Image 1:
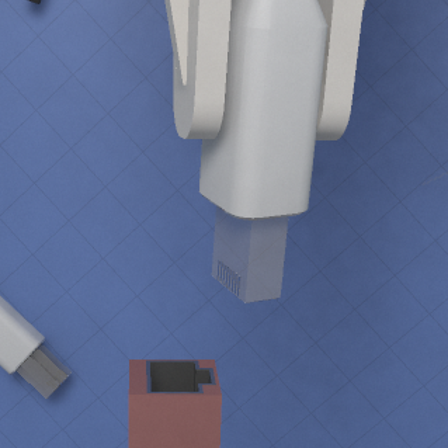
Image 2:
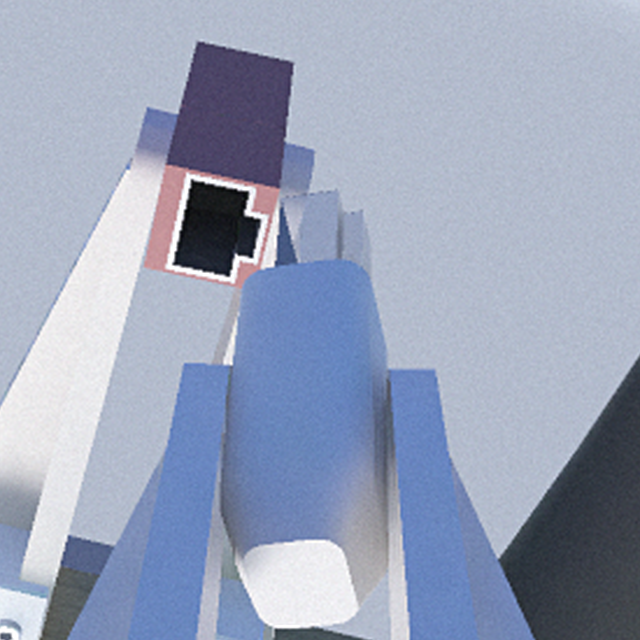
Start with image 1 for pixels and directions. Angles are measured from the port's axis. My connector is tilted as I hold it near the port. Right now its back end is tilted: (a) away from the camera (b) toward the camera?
b
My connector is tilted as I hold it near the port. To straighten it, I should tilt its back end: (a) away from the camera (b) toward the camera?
a
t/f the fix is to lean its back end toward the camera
false
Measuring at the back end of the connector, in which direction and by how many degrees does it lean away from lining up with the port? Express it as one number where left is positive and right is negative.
-2°
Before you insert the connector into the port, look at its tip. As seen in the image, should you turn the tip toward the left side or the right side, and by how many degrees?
The right side, 2 degrees
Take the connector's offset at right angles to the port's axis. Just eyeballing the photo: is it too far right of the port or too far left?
It's too far right.
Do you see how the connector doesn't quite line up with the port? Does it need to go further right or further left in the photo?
It needs to go further left.
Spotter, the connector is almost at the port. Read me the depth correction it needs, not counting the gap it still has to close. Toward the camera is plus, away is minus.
+10.3 mm
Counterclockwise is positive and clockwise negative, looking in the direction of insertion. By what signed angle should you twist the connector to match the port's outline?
-23°
